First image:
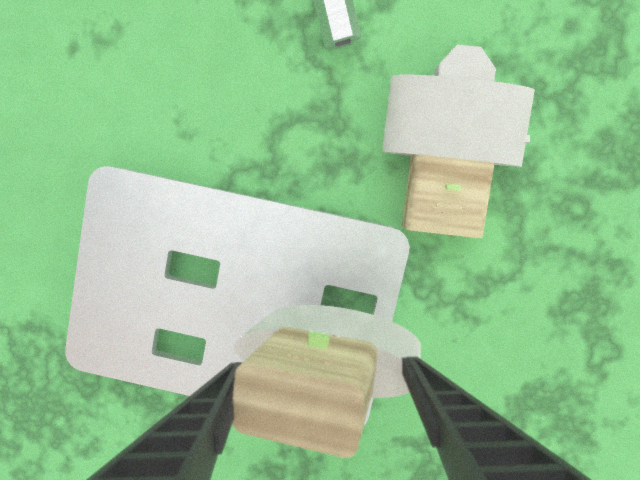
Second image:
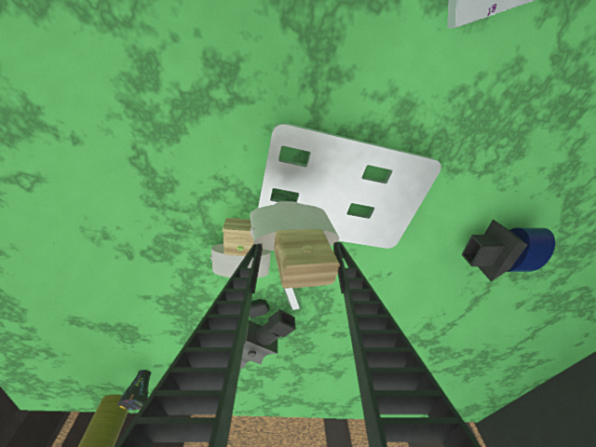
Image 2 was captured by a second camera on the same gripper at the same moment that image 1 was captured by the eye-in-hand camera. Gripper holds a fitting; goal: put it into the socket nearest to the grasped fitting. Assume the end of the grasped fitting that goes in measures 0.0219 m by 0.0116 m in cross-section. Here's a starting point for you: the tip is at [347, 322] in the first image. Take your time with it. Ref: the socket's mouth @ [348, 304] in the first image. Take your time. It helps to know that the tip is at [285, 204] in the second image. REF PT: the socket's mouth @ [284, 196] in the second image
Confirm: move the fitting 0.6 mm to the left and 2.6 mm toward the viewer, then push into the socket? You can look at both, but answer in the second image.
Not yet. That move goes the wrong way. Tilt the fitting's back end 10° to the left, pivoting on its tip. Twist it 6° clockwise, as seen from its back end. Shift the fitting 0.6 mm to the left and 2.6 mm away from the viewer. Then guide it straight in.
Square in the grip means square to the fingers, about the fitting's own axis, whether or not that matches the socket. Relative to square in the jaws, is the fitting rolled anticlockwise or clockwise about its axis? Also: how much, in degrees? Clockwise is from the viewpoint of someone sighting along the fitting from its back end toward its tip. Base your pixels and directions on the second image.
clockwise, 8°
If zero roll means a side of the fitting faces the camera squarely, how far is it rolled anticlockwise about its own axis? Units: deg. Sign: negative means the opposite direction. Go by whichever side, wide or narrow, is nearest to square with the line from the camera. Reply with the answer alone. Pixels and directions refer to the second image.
-23
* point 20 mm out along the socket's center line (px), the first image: [348, 318]
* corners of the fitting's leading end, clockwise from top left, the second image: [279, 201], [292, 201], [291, 207], [279, 207]
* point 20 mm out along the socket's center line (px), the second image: [285, 209]
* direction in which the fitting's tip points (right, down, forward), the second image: [-0.22, -0.59, 0.78]
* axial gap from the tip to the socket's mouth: 16.3 mm
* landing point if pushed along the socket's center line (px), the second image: [285, 194]
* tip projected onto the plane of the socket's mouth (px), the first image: [347, 310]
